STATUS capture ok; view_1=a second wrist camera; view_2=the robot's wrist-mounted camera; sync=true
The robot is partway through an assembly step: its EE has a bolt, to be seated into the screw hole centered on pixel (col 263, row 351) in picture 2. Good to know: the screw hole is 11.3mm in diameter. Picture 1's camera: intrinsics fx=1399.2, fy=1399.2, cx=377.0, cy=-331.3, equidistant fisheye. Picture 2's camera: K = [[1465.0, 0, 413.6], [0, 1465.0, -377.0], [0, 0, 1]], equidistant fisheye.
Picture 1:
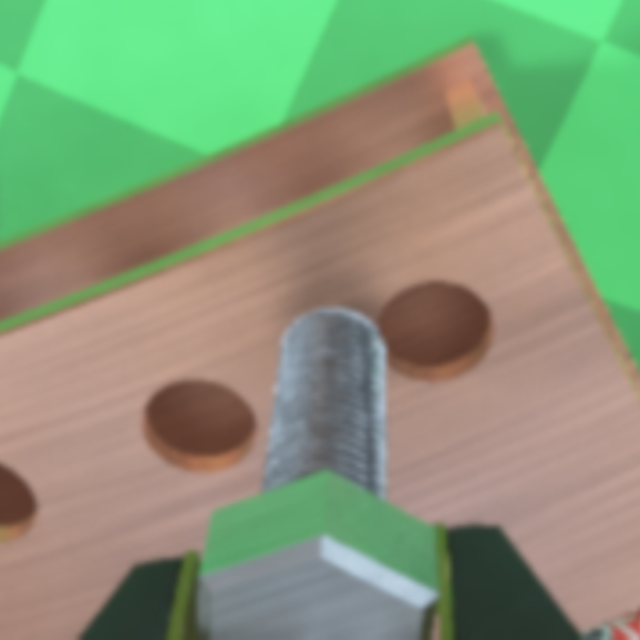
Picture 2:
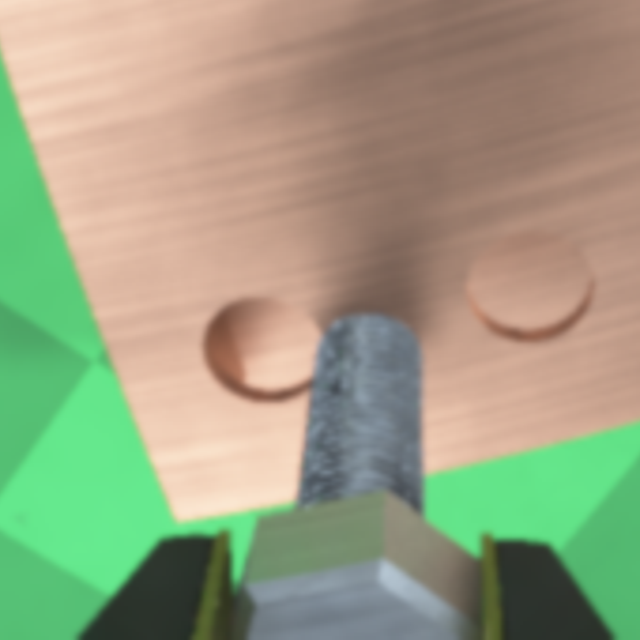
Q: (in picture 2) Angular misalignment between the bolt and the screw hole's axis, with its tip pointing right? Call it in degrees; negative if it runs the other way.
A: -2.1
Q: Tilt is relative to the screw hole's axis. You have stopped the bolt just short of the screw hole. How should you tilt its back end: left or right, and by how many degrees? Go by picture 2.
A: Left, 2.1°
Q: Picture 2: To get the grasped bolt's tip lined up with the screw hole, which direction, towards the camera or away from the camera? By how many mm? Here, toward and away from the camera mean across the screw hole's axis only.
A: 2.0 mm away
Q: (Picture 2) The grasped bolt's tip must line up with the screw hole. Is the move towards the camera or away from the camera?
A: Away
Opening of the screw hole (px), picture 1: x=434, y=332
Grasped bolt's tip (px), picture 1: x=333, y=350
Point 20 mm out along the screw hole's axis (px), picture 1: x=452, y=444
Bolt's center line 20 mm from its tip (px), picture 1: x=326, y=460
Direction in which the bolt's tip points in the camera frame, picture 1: [0.00, 0.00, 1.00]
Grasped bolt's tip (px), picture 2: x=369, y=356
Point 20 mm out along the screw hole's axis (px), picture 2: x=231, y=458
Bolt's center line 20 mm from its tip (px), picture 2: x=362, y=473
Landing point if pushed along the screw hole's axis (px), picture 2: x=369, y=354
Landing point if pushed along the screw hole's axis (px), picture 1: x=333, y=348
